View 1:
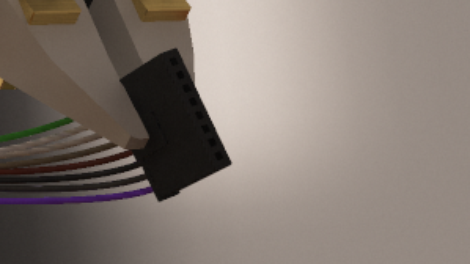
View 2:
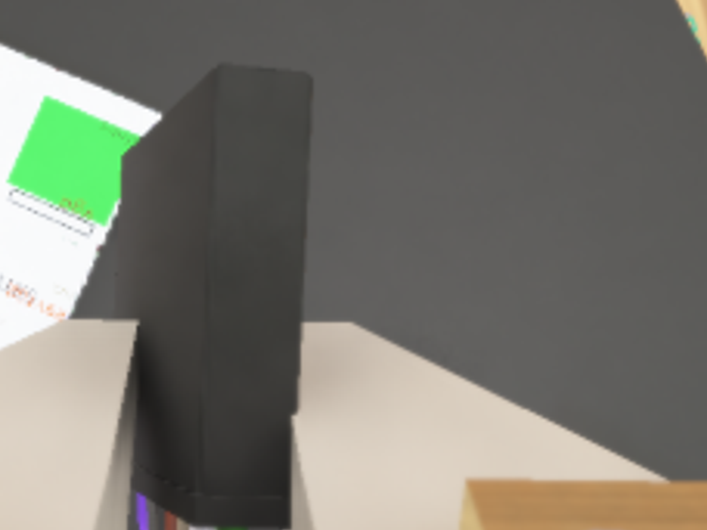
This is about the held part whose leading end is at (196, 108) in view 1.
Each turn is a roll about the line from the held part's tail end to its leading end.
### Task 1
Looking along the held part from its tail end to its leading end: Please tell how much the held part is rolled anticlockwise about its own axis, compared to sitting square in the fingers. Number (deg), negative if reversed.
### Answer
-14
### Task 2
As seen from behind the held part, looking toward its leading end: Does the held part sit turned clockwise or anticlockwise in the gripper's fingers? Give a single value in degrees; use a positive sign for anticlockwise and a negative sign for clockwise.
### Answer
-14
